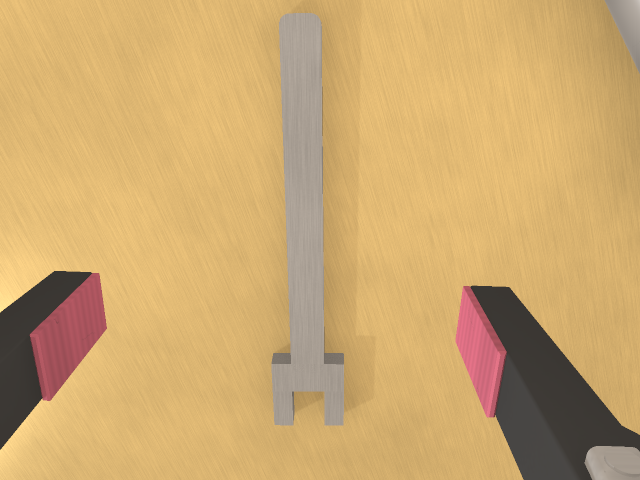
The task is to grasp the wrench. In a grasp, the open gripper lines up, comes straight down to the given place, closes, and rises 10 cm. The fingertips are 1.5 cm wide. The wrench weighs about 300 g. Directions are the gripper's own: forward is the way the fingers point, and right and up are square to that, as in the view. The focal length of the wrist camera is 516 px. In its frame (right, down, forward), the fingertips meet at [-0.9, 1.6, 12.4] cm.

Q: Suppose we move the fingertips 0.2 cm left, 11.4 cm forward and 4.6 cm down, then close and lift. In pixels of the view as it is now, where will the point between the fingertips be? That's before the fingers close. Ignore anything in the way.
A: [298, 277]

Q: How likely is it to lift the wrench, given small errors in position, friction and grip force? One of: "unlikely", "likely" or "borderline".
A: borderline

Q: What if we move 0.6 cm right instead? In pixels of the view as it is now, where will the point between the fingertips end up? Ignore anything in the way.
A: [304, 308]

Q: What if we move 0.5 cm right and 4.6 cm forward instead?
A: [309, 239]

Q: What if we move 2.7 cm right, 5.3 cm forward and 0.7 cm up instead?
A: [377, 214]

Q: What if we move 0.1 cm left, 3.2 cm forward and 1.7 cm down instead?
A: [288, 305]

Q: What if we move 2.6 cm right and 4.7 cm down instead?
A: [375, 464]

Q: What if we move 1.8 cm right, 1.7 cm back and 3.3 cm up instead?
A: [368, 197]

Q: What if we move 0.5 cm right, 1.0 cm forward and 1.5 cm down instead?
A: [301, 341]
